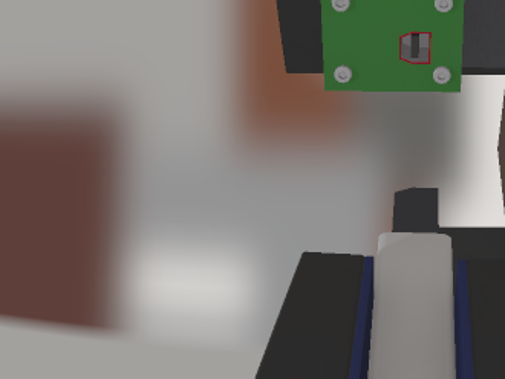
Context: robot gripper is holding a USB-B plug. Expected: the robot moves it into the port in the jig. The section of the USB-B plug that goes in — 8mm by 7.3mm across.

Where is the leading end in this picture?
(415, 204)
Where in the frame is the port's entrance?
(415, 47)
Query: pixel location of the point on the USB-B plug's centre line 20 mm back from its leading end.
(413, 292)
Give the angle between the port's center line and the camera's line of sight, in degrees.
20
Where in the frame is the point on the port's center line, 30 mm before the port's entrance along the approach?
(414, 91)
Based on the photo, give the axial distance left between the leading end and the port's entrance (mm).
78.7
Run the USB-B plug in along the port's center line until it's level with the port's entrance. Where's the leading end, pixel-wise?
(417, 46)
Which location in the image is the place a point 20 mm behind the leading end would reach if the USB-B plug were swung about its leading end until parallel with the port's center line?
(415, 278)
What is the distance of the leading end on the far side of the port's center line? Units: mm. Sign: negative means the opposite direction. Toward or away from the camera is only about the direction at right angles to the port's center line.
-0.5
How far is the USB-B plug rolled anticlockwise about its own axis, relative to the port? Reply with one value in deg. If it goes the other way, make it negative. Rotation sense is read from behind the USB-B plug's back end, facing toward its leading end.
-1
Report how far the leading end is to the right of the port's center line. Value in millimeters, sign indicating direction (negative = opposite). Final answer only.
+0.6
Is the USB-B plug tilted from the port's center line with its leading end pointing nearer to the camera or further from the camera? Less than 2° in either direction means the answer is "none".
Nearer
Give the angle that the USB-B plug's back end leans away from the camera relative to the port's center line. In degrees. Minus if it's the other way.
+8
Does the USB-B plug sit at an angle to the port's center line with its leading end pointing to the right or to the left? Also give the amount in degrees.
1° right
